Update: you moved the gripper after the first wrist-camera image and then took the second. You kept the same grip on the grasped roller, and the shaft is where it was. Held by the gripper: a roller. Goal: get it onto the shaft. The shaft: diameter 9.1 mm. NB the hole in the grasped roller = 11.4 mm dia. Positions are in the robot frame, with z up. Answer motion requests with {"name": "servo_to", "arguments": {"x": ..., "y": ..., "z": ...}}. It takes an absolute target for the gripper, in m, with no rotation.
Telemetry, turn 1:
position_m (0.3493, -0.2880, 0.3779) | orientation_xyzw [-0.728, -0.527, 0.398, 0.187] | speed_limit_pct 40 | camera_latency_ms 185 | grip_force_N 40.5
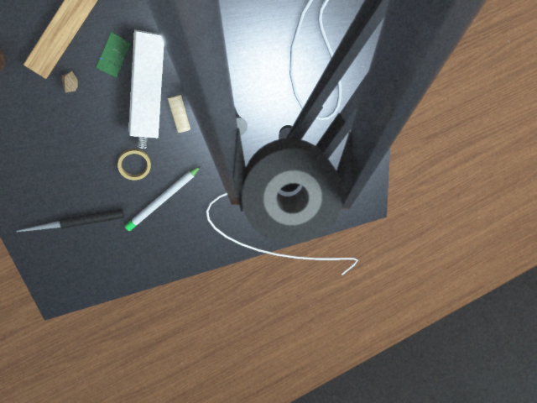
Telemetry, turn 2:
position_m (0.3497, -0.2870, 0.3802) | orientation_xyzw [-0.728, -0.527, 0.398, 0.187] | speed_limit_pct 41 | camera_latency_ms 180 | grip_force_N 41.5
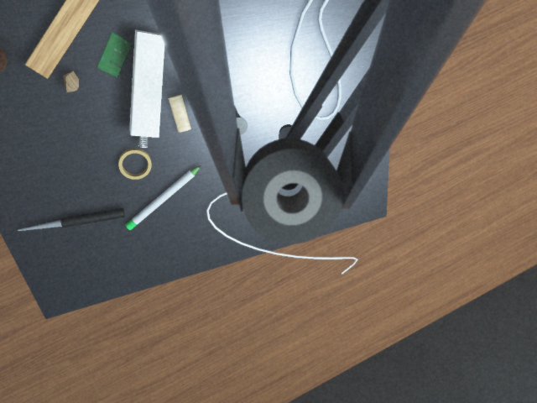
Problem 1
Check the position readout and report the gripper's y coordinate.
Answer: -0.2870 m

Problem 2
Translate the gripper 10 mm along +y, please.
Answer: {"name": "servo_to", "arguments": {"x": 0.3497, "y": -0.2770, "z": 0.3802}}
